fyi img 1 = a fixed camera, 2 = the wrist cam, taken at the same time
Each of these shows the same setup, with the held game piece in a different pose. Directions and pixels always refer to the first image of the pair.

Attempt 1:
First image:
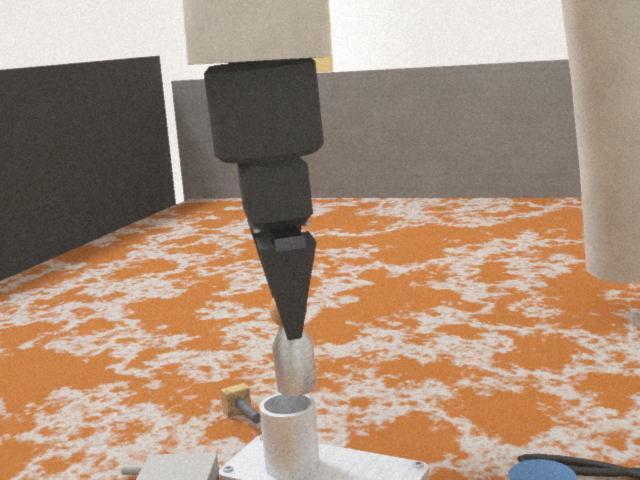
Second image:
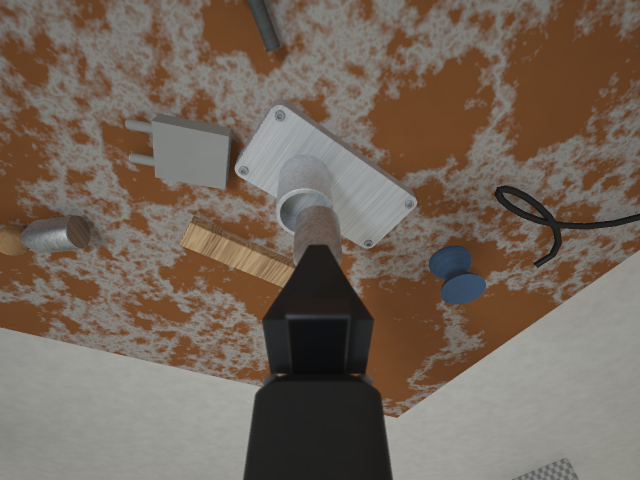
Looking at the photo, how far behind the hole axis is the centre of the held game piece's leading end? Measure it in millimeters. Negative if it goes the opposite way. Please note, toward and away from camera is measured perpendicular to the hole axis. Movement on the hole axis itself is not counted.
+1
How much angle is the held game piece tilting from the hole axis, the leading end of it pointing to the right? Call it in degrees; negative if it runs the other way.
+2
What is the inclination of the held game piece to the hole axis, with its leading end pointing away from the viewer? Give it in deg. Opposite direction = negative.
0
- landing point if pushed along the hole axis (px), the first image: [298, 401]
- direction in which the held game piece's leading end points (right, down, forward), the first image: [0.10, 0.96, 0.24]

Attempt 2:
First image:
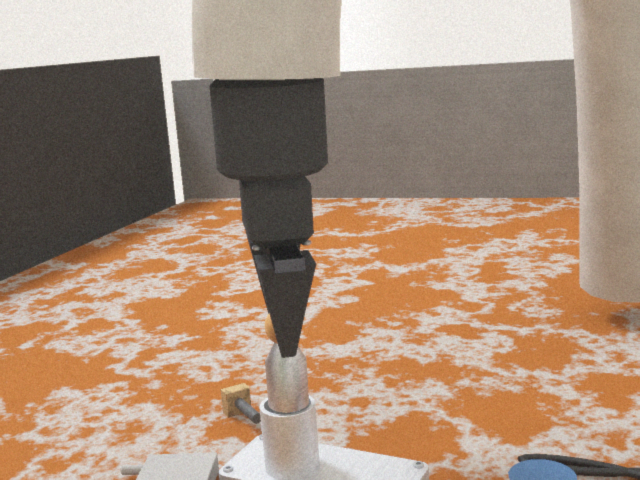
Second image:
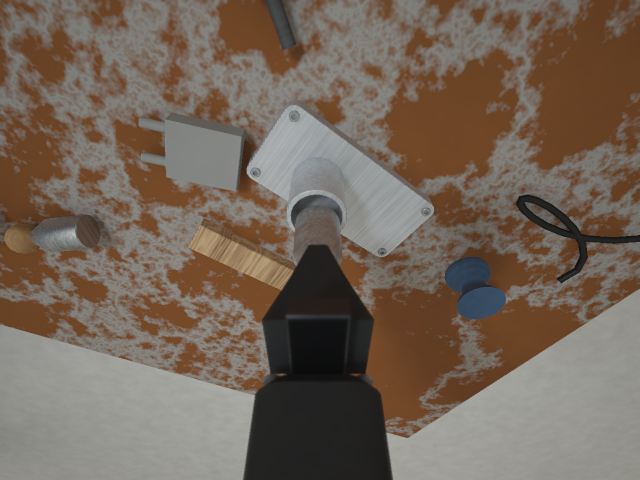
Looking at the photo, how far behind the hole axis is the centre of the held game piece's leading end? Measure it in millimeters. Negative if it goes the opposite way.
-3
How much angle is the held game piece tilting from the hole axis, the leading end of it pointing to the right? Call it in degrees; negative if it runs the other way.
-1
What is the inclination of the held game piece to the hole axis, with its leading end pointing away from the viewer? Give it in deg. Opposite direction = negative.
+2
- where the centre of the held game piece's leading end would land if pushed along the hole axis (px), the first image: [288, 405]
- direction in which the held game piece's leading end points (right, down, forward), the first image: [0.05, 0.96, 0.27]
